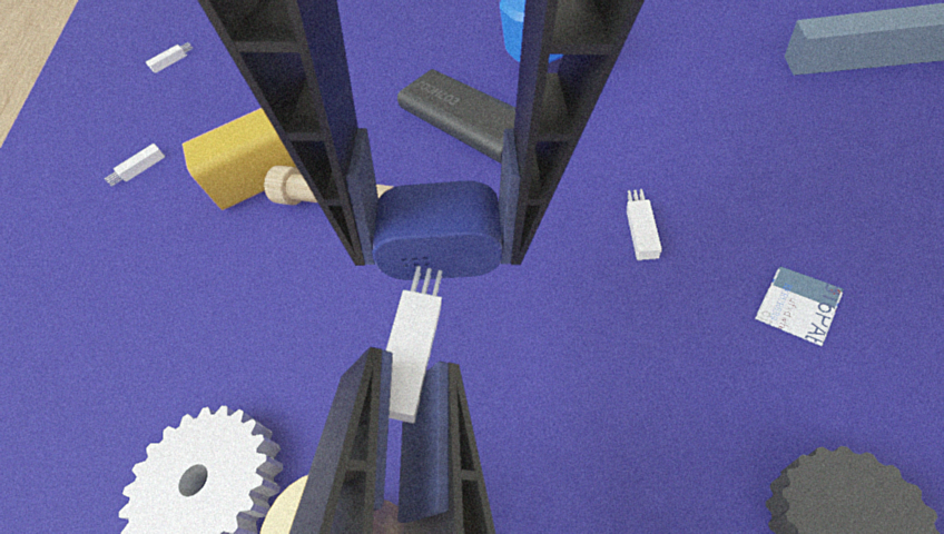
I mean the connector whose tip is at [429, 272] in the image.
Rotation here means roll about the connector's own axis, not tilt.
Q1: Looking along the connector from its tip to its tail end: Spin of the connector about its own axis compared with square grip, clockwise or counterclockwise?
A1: Clockwise
